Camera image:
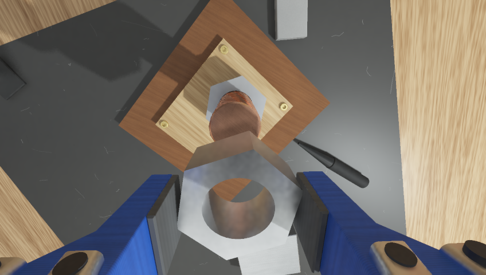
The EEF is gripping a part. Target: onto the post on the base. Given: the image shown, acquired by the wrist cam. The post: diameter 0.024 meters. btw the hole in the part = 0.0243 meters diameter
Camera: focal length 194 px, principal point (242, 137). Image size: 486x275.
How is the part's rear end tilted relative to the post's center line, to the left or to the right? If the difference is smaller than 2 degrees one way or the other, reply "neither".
neither
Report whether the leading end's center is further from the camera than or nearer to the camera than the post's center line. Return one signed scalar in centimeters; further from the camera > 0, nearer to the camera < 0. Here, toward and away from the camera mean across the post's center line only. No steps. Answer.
+2.03
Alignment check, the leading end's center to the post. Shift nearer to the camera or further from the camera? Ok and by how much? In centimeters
Nearer, 2.03 cm
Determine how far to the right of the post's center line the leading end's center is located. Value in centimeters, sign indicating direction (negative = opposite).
+0.12
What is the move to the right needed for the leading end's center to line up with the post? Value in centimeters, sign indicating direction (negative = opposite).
-0.12
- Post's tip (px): (235, 128)
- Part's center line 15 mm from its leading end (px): (238, 200)
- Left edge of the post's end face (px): (210, 128)
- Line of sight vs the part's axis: 30 degrees
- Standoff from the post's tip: 0.88 cm
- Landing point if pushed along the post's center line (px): (238, 169)
